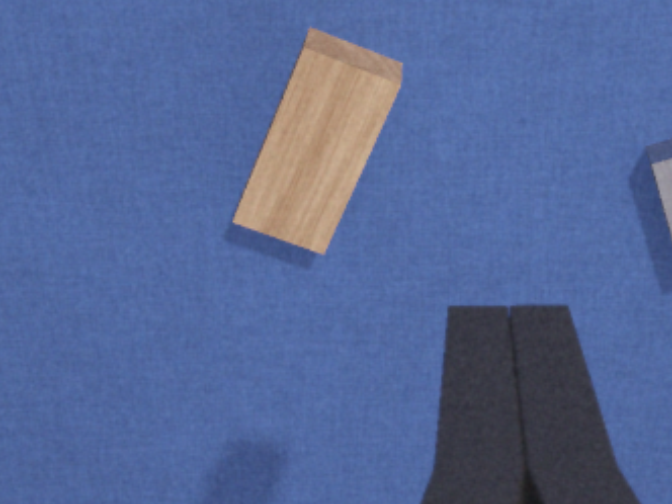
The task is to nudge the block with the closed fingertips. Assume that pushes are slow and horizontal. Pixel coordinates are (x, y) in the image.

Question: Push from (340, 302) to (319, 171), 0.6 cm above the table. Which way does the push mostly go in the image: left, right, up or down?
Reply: up

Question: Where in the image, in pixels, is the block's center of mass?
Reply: (316, 143)

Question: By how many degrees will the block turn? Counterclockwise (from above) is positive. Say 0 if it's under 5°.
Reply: 0
